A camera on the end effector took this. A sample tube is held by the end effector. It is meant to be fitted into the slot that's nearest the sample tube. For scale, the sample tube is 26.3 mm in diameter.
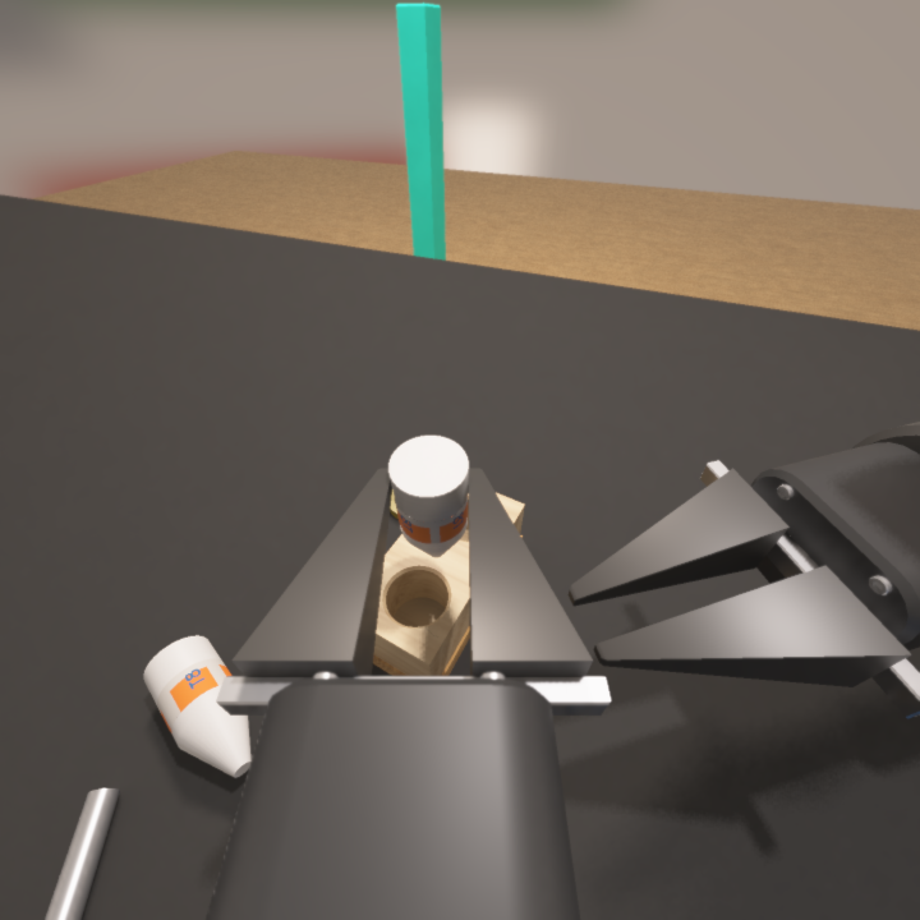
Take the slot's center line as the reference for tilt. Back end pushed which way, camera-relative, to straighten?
Away from the camera.

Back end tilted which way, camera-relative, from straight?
Toward the camera.

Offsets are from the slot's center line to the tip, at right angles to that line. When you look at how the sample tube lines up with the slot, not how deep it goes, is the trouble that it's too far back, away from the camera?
Yes

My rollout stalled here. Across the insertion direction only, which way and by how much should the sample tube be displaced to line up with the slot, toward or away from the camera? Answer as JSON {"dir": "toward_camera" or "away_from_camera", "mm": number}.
{"dir": "toward_camera", "mm": 11}

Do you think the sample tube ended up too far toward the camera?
No

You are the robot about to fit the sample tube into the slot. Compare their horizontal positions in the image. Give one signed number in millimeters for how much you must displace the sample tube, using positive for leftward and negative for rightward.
+10 mm
